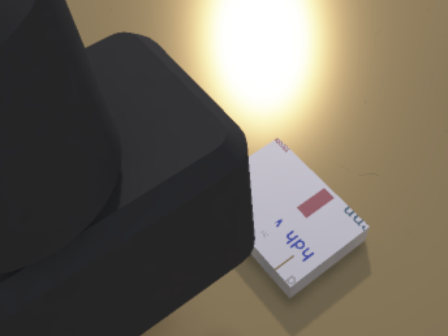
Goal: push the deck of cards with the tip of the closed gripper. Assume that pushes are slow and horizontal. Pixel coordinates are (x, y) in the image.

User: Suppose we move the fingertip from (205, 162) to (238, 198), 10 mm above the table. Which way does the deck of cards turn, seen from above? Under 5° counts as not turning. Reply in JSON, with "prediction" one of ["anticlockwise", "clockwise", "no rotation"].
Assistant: {"prediction": "anticlockwise"}
